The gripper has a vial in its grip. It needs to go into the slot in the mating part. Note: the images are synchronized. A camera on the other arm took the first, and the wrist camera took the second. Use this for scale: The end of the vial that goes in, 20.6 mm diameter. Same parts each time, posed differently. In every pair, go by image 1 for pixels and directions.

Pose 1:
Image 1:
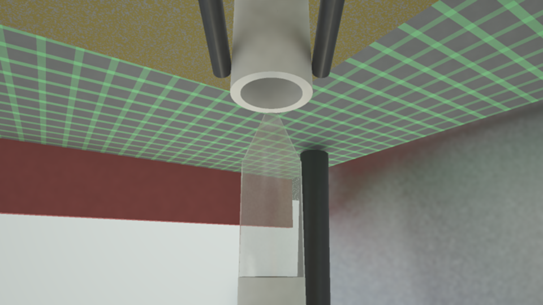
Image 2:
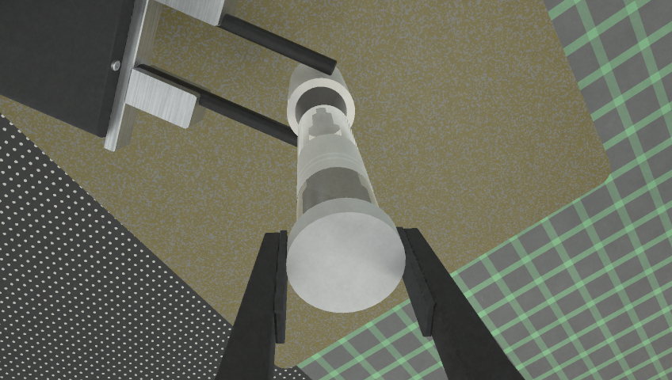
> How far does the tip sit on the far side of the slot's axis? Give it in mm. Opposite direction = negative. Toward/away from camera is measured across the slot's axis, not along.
0
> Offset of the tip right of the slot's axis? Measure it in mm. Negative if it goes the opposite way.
0

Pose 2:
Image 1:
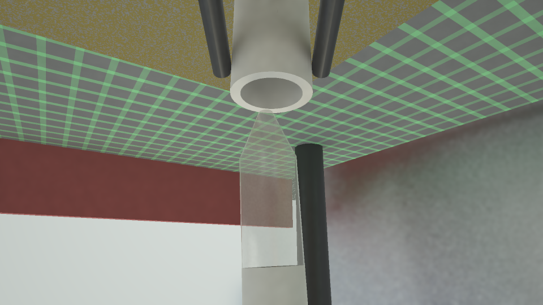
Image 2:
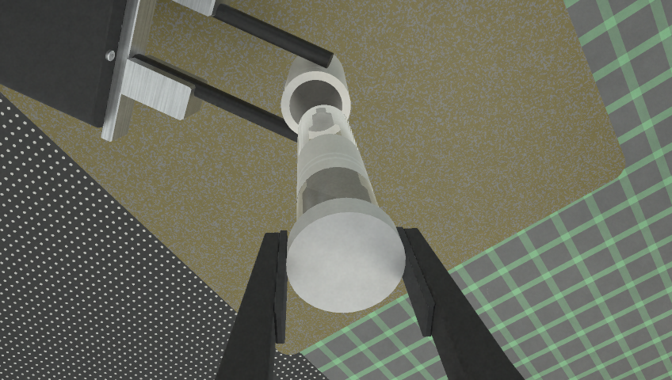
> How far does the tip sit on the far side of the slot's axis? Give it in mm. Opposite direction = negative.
4
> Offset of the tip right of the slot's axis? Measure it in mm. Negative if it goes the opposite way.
-2
